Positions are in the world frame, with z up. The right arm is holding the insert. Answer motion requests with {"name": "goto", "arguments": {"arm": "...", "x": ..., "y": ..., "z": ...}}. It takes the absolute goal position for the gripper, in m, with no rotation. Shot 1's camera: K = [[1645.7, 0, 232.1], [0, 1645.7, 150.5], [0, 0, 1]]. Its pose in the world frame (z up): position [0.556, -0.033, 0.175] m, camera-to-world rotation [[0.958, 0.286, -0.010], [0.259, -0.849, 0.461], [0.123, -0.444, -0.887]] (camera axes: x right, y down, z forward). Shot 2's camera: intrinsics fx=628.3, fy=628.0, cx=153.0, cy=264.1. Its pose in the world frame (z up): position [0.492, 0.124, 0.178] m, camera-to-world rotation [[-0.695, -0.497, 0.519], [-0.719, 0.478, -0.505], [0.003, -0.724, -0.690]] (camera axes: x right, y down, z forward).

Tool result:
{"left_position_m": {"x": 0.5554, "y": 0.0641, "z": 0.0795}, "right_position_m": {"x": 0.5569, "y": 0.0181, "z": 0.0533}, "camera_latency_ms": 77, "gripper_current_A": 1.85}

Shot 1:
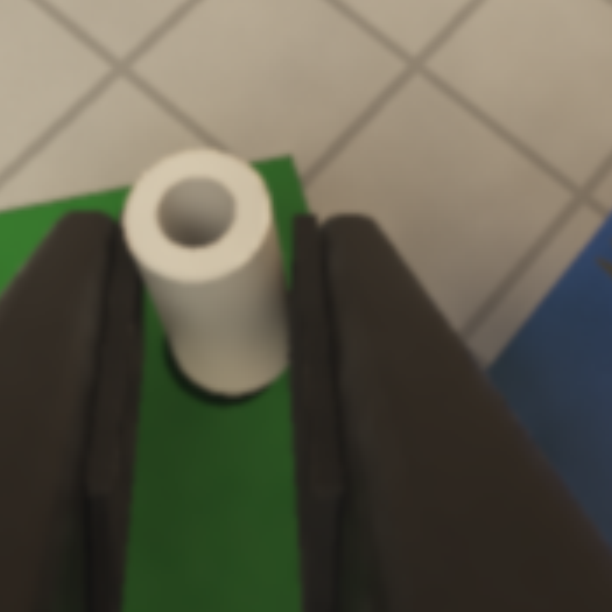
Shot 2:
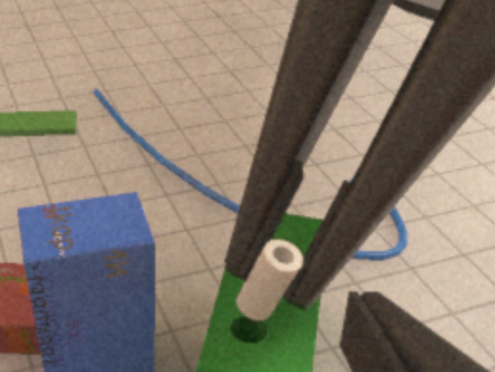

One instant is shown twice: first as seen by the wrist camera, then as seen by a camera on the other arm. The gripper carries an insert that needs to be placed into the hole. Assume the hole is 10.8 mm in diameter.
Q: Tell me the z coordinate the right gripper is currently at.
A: 0.0533
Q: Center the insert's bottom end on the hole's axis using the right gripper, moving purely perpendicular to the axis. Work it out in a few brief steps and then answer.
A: Now at {"x": 0.5569, "y": 0.0181, "z": 0.0533}
Move by {"x": -0.0005, "y": 0.0018, "z": 0.0000}
x: 0.5569 - 0.0005 = 0.5564
y: 0.0181 + 0.0018 = 0.0199
z: 0.0533 + 0.0000 = 0.0533
So: {"name": "goto", "arguments": {"arm": "right", "x": 0.5564, "y": 0.0199, "z": 0.0533}}
